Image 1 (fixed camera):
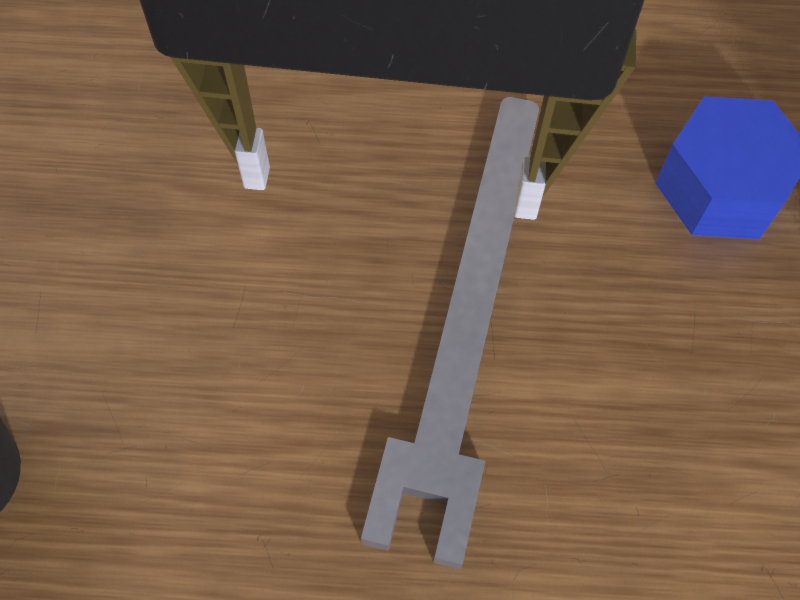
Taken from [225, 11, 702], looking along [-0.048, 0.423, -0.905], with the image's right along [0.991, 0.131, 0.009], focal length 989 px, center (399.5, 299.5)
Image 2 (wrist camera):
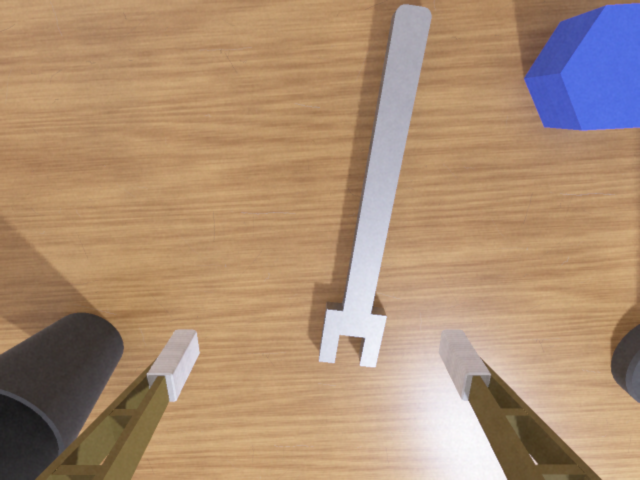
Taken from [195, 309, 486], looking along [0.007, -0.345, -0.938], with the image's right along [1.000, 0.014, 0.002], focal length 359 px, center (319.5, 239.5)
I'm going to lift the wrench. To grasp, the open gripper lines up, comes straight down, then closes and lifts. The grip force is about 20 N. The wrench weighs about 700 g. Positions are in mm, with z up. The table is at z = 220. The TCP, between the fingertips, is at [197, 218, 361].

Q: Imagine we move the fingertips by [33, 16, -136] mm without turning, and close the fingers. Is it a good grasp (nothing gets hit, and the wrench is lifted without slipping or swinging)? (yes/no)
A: yes

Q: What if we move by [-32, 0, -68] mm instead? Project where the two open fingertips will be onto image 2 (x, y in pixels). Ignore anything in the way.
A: [180, 270] and [349, 271]

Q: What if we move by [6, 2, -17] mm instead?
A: [223, 315] and [441, 315]
